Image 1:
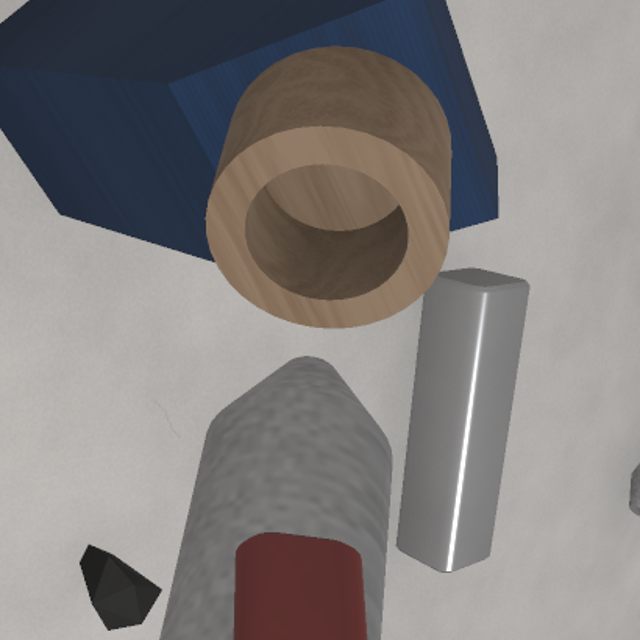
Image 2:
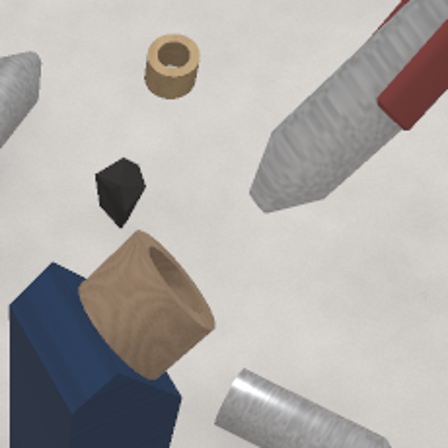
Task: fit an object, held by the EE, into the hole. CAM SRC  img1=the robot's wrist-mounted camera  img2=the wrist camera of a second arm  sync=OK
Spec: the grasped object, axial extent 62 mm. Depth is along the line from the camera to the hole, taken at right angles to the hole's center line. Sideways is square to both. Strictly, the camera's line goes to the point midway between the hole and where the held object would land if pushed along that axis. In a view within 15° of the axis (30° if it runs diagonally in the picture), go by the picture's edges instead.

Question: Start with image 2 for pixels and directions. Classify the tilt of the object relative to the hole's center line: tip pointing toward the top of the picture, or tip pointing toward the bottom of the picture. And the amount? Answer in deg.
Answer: 0°

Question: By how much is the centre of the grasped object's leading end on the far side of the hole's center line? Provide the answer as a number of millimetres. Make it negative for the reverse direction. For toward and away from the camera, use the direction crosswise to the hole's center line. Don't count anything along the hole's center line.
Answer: -0.2
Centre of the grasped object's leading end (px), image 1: [309, 377]
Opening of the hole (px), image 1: [325, 236]
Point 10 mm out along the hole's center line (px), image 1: [318, 286]
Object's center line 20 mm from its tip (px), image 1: [288, 519]
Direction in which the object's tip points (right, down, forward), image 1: [0.13, -0.75, 0.65]
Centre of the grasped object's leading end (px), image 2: [257, 202]
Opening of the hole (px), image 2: [176, 280]
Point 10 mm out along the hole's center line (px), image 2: [207, 251]
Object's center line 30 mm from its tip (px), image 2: [365, 103]
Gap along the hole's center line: 25.5 mm
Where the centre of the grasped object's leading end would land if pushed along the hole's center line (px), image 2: [174, 278]
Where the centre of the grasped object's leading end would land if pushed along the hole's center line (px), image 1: [330, 237]
